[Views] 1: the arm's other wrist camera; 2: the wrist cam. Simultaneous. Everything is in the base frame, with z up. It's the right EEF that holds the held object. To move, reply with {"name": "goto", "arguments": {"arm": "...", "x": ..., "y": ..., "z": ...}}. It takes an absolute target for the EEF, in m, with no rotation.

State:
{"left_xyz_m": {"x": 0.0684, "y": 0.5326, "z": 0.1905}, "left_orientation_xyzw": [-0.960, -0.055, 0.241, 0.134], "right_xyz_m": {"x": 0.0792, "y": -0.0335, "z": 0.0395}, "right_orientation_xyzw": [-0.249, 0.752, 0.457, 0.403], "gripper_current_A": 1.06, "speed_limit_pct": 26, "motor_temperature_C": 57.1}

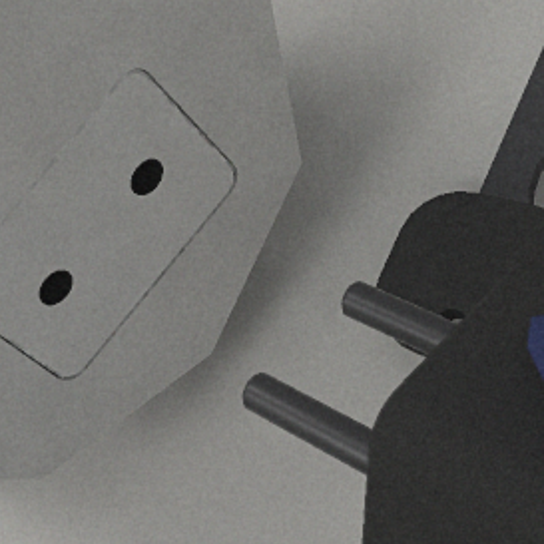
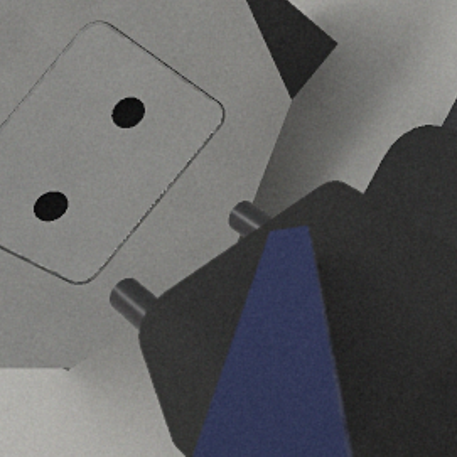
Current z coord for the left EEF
0.1905
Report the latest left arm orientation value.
[-0.960, -0.055, 0.241, 0.134]
